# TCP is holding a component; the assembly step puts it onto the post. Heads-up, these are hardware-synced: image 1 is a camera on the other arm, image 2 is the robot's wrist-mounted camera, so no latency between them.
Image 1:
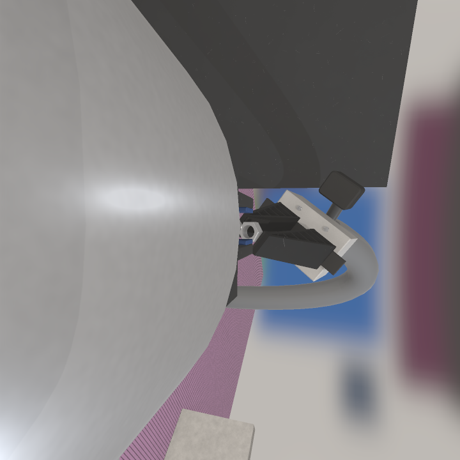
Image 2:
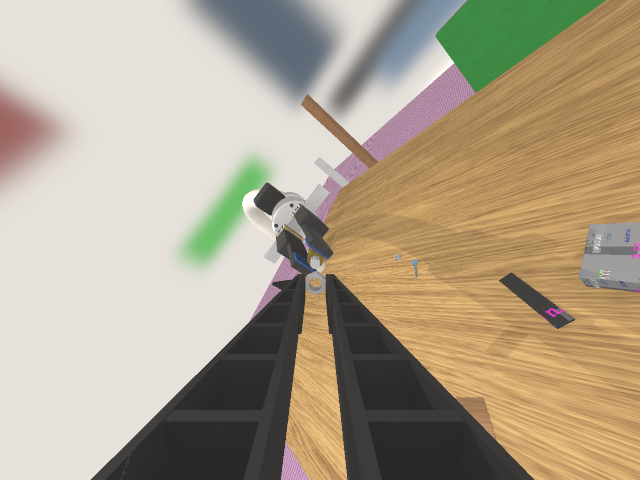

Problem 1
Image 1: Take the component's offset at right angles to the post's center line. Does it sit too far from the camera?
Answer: Yes.
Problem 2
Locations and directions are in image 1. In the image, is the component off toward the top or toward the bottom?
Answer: Bottom
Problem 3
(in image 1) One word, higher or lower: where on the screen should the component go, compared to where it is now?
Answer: higher
